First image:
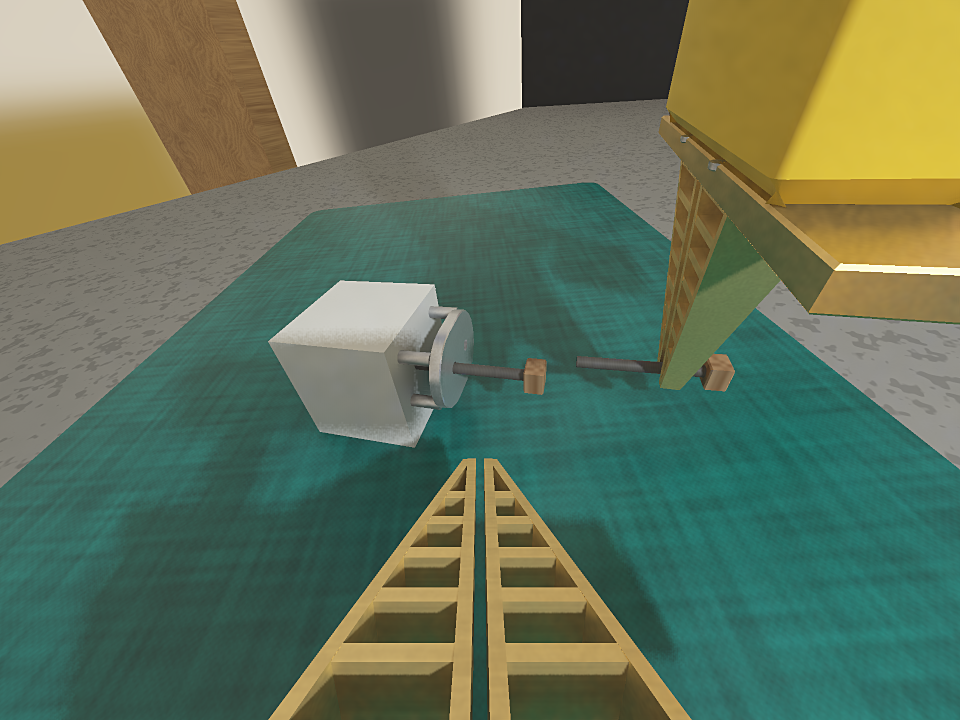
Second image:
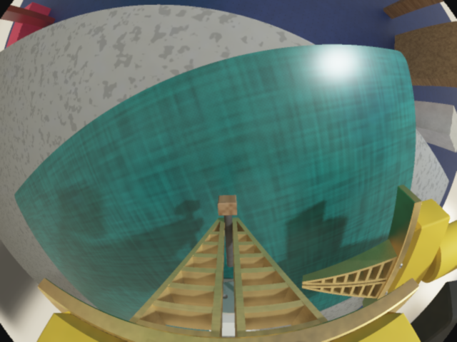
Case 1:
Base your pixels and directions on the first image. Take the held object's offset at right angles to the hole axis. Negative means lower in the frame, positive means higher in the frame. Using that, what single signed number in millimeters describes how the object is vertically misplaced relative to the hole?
-3 mm
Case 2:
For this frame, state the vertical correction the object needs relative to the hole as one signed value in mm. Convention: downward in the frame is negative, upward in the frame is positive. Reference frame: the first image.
+3 mm
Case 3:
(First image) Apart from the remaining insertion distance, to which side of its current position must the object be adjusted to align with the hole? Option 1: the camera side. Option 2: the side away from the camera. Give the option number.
2
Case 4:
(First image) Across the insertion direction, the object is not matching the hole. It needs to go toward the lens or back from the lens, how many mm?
Back from the lens, 3 mm.
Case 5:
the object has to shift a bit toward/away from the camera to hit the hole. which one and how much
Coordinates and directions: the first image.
away, 3 mm
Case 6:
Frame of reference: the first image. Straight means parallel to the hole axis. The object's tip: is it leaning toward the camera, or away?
toward
